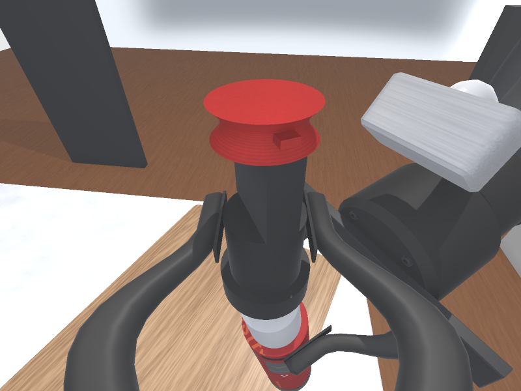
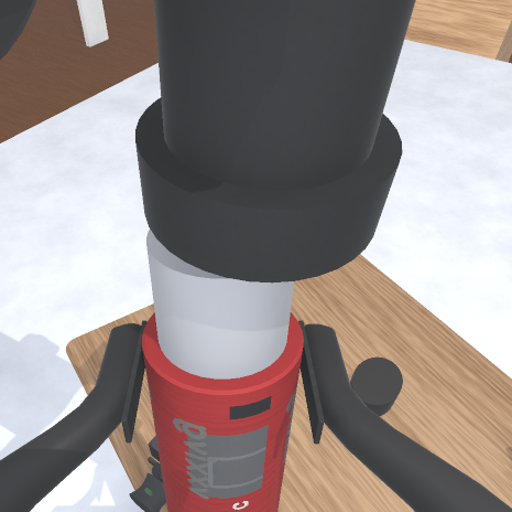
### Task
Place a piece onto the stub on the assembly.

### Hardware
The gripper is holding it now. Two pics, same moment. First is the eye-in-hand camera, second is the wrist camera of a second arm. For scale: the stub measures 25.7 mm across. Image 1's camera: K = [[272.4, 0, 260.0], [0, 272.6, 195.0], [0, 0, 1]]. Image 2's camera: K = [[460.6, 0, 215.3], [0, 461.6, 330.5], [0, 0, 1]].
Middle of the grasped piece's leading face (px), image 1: (265, 278)
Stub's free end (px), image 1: (268, 300)
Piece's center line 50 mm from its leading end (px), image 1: (264, 185)
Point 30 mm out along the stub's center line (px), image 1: (258, 265)
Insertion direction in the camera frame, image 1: [0.15, 0.69, 0.71]
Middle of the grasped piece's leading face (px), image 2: (259, 202)
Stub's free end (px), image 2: (222, 235)
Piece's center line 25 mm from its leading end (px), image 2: (279, 12)
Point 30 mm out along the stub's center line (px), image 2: (222, 23)
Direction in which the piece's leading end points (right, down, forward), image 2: [-0.01, 0.64, 0.77]
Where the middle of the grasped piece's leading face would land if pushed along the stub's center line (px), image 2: (257, 243)
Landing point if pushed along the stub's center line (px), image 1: (267, 286)
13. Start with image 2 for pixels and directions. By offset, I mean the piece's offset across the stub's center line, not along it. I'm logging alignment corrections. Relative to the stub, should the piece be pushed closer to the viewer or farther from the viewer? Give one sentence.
It should be pushed farther from the viewer.
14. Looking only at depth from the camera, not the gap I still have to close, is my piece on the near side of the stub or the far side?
It's on the near side.
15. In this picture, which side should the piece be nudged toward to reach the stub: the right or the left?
It should be nudged toward the left.
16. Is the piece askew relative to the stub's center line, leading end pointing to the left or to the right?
Left
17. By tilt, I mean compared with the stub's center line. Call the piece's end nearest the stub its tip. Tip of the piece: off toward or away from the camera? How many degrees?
Away, 10°
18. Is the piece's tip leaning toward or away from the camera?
It's leaning away from the camera.
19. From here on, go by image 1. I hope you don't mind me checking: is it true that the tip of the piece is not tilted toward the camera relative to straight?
No
